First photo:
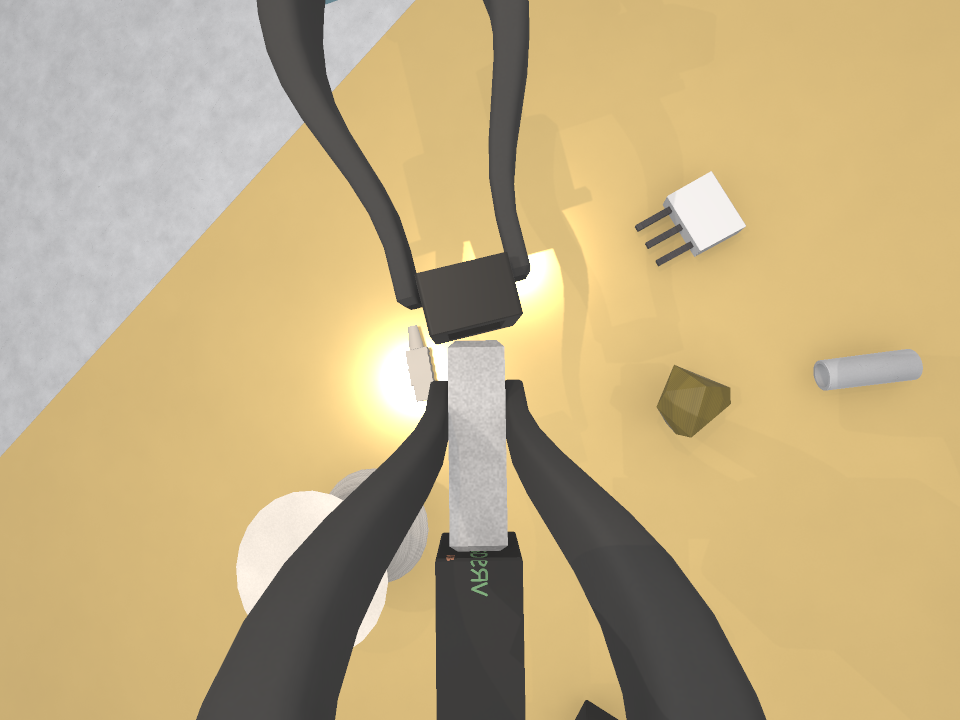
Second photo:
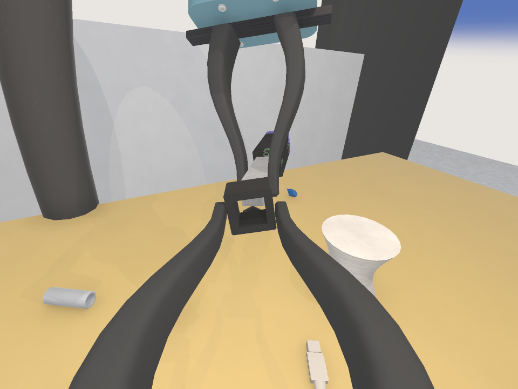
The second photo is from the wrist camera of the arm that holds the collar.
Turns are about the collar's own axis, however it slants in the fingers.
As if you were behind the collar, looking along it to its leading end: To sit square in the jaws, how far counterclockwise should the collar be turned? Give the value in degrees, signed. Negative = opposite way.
-8.2
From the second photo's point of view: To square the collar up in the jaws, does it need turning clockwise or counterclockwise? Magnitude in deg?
clockwise, 8.2°
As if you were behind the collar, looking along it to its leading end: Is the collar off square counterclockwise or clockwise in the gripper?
counterclockwise
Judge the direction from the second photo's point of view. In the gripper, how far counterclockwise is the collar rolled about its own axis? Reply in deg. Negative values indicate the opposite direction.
8.2
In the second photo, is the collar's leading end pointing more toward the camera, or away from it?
away
